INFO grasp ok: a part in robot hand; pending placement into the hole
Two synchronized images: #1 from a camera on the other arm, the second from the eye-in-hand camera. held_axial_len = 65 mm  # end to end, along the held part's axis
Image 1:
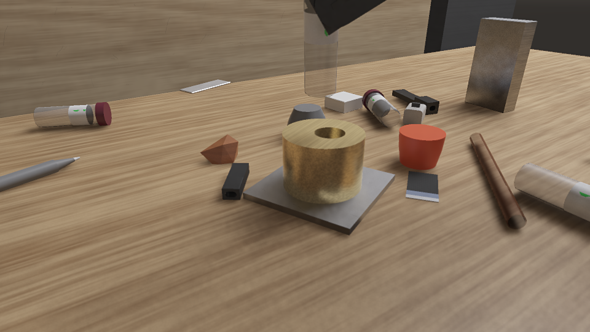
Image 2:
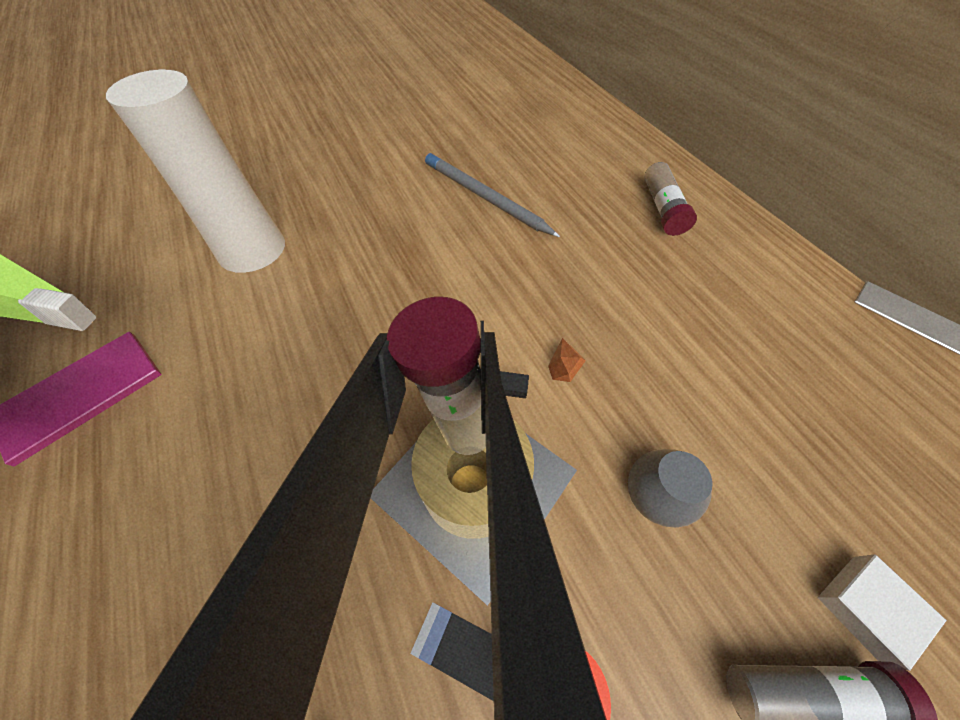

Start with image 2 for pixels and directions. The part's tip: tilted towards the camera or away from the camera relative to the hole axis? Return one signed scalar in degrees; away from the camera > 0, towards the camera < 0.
-2
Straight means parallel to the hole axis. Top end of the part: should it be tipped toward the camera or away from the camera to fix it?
toward
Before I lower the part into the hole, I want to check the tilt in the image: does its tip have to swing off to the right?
No
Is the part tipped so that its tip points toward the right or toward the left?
Its tip points toward the right.
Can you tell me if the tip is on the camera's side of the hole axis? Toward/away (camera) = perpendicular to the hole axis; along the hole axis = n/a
no
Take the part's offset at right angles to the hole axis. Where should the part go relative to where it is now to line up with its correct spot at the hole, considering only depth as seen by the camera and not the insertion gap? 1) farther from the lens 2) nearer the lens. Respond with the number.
2
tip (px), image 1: [320, 92]
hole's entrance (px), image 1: [329, 132]
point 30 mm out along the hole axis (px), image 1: [331, 87]
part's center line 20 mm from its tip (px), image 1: [320, 60]
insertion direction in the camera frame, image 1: [0.01, 0.90, 0.44]
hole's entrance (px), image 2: [469, 469]
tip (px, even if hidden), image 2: [469, 431]
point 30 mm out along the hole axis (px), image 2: [468, 446]
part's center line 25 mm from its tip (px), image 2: [458, 402]
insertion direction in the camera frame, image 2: [0.00, 0.52, 0.85]
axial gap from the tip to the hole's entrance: 27.1 mm
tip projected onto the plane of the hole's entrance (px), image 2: [470, 453]
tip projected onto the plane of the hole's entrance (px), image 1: [319, 133]
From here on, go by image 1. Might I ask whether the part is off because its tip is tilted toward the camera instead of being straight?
No
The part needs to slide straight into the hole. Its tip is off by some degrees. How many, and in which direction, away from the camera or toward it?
7 degrees, away from the camera.
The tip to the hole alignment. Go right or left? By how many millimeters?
right, 6.9 mm
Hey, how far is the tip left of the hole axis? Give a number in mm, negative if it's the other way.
6.9
